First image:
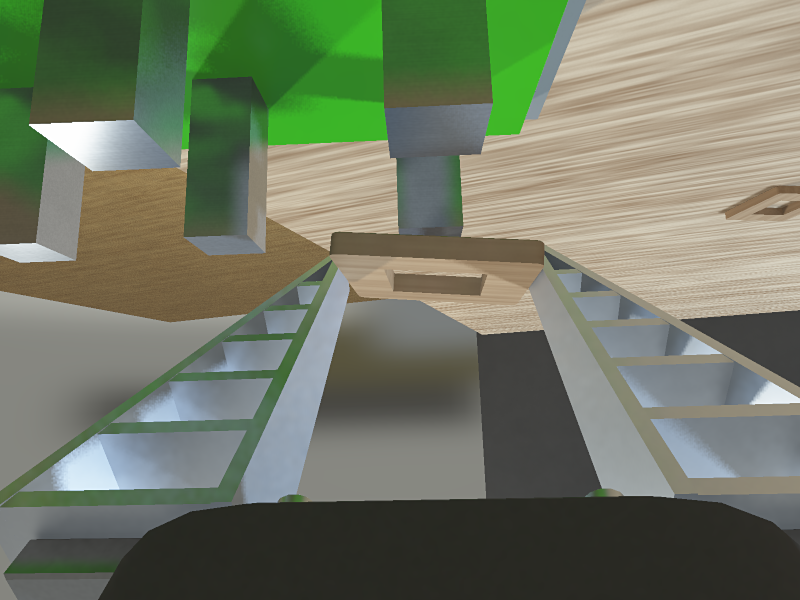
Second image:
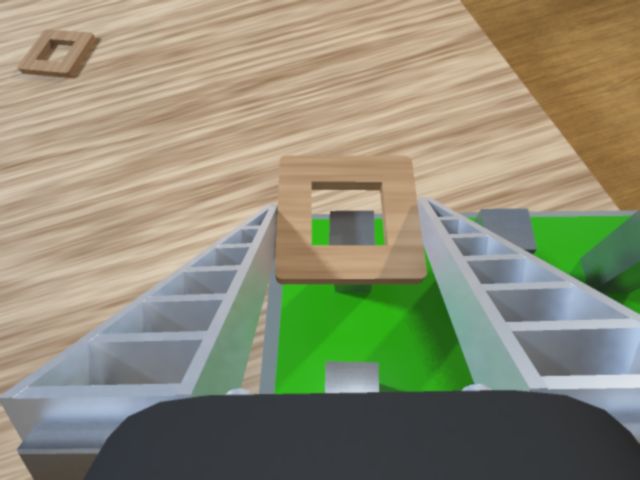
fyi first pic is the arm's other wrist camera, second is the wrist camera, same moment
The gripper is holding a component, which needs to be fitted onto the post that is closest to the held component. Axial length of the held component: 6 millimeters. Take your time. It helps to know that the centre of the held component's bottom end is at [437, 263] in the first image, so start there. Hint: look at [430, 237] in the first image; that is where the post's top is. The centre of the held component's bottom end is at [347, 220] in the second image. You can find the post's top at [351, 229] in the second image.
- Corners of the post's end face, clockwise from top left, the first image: [398, 228], [463, 226], [458, 245], [400, 247]
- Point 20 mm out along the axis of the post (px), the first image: [432, 302]
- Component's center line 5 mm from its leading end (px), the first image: [436, 280]
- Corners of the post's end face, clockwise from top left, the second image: [329, 210], [373, 210], [375, 250], [328, 250]
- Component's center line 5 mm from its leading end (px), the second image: [348, 213]
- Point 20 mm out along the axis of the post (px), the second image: [351, 204]
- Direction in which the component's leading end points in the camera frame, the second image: [-0.02, 0.45, 0.89]
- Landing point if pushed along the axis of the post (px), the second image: [347, 229]
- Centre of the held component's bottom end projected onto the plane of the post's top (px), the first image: [435, 237]

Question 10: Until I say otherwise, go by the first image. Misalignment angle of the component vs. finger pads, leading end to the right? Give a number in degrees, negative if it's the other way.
+6

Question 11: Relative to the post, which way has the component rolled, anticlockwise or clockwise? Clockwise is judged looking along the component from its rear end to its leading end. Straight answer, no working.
Anticlockwise

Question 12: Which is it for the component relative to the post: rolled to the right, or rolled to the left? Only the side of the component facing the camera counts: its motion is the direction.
Left

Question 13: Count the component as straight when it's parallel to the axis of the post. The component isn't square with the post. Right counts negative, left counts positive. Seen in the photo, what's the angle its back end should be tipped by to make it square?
-6°

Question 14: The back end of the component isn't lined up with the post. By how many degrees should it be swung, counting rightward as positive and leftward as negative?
+6°

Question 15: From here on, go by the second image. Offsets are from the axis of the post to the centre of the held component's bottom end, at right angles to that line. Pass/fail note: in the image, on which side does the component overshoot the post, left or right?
Left
